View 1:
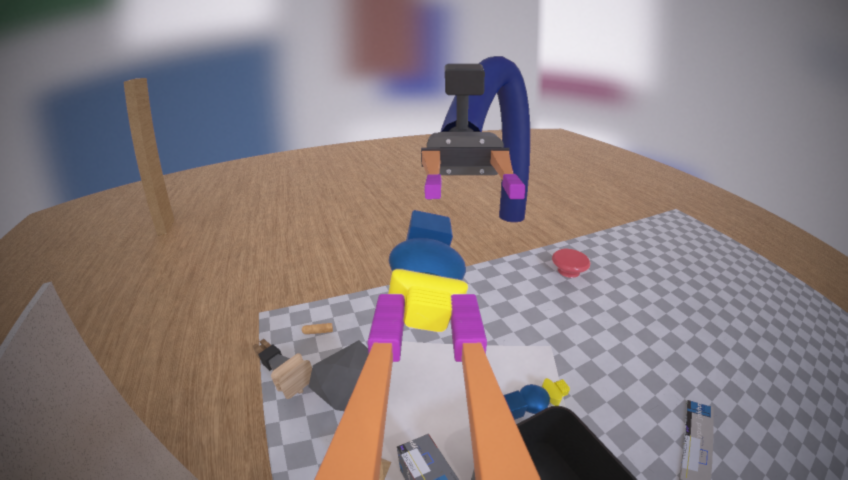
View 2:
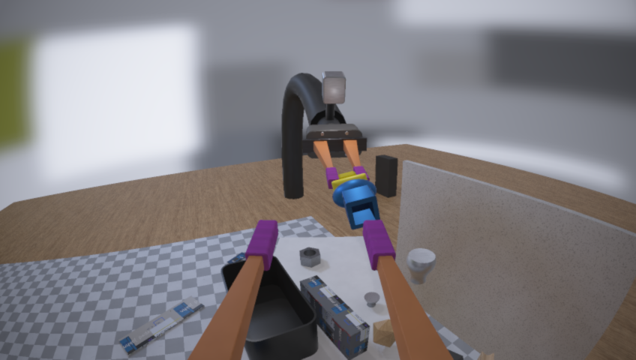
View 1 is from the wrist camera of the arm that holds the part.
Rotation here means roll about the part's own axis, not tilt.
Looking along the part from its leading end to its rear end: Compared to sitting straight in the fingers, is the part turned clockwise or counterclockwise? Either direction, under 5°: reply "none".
counterclockwise
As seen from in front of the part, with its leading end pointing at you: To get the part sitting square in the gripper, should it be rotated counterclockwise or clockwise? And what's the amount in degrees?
clockwise, 12°
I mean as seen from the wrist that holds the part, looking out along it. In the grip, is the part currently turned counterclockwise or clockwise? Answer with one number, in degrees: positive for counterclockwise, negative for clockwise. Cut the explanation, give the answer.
-12
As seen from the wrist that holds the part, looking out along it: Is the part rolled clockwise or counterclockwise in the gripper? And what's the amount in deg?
clockwise, 12°
